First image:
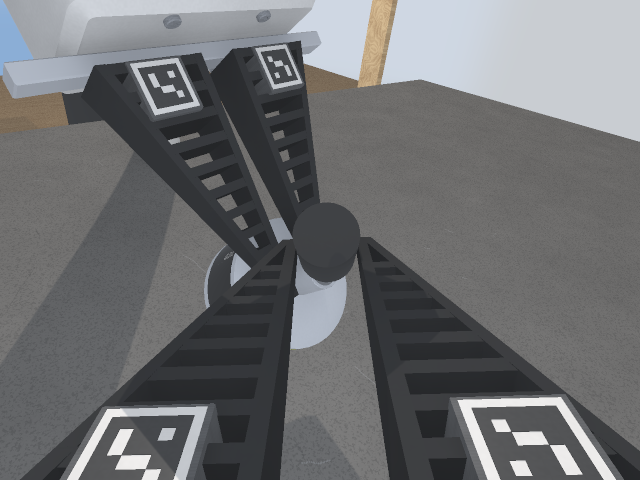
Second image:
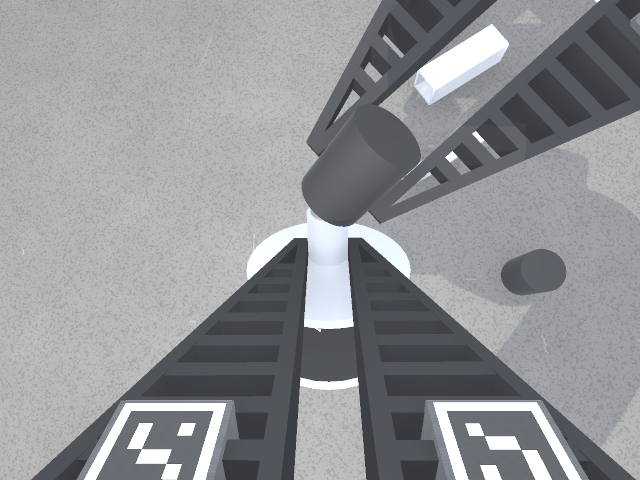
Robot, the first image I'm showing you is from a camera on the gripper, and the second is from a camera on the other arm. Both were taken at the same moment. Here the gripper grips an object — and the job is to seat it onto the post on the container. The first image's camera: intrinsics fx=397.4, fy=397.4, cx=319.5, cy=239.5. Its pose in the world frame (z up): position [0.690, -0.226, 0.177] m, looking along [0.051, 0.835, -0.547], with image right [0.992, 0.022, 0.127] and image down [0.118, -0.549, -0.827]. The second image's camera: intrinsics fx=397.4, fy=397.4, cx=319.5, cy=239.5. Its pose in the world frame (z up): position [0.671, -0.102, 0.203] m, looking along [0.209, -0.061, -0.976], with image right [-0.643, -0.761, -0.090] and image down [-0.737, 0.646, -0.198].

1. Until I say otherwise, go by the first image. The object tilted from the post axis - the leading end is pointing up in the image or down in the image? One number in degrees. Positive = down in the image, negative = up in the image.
12

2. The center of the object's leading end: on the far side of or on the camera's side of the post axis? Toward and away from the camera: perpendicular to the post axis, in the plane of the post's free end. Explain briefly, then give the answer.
The first image: leading end at [327, 254], post at [323, 271]
The second image: leading end at [331, 197], post at [327, 211]
Let g be the gap along the axis, d the offset away from the first image's camera, and s the offset downward in the first image
s ≈ -4.9 mm
In the first image it looks 2.7 mm out along the axis: 0.62 g + 0.78 d + 0.02 s = 2.7
In the second image it looks 3.6 mm out along the axis: 0.87 g + 0.1 d + 0.48 s = 3.6
Solving: g = 7.1 mm, d = -2.0 mm
=> camera's side

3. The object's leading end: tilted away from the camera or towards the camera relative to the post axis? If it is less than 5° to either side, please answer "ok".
away

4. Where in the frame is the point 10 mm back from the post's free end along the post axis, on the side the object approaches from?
[341, 265]

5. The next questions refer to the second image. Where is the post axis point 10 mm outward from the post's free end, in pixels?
[327, 179]

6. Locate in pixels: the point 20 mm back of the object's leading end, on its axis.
[376, 148]

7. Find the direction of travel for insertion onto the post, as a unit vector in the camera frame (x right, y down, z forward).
[0.02, 0.83, 0.55]

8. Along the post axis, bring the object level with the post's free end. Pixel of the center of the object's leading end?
[331, 220]

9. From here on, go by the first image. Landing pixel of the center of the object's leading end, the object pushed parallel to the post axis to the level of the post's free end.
[314, 259]
